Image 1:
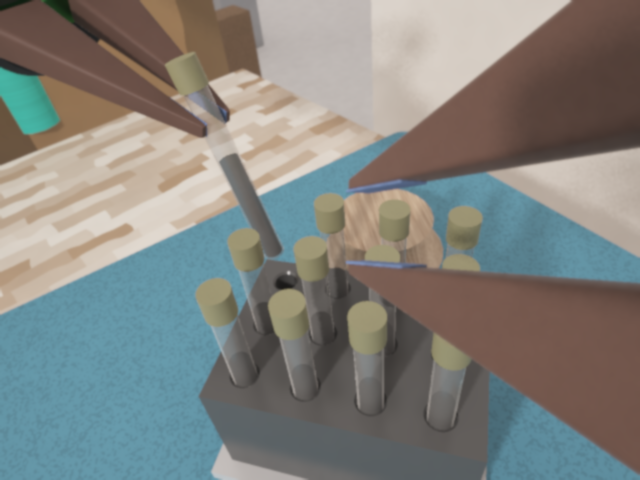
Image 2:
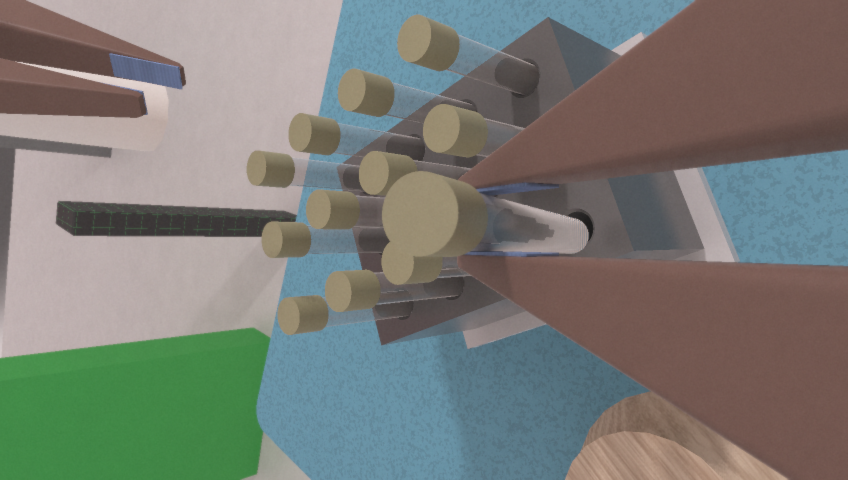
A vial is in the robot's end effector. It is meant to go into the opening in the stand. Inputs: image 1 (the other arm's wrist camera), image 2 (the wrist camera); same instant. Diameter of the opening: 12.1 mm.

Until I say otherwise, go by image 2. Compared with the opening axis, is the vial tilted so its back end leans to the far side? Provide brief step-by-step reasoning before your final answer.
Tip at x=571, y=235
50 mm back along its center line: x=523, y=229
If it were straight, that would be at x=475, y=234
The difference has a component of 44.3 px to the near side
At about 3.32 px/mm, that's 44.3 / 3.32 = 13.3 mm
Its back end leans asin(13.3 / 50) = 15° that way, so its tip points to the far side
So: no

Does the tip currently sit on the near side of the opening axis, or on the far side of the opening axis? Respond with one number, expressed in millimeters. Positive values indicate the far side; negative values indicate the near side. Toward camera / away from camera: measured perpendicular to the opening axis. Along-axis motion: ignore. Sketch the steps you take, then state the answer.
Image 2: tip at x=571, y=235, opening at x=575, y=229
Image 1: tip at x=274, y=253, opening at x=285, y=280
Let g be the gap along the axis, d the offset away from image 2's camera, and s the offset downward in image 2
s ≈ 2.3 mm
In image 2 it looks 1.3 mm out along the axis: 0.47 g + 0.88 d - 0.01 s = 1.3
In image 1 it looks 15.6 mm out along the axis: 0.68 g - 0.56 d + 0.47 s = 15.6
Solving: g = 15.7 mm, d = -6.9 mm
So: -6.9
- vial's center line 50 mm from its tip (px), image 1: x=236, y=174
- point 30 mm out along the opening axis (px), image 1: x=277, y=241
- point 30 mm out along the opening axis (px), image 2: x=528, y=227
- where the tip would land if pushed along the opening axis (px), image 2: x=593, y=236
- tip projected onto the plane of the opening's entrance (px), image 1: x=279, y=273

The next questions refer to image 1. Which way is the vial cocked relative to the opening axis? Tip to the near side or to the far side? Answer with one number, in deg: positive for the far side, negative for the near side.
-11

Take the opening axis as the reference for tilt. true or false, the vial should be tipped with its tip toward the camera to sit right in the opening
false

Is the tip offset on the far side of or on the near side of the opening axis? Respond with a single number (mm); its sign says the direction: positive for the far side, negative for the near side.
+6.7

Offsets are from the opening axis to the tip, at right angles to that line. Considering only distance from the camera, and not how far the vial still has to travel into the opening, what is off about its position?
It is too far from the camera
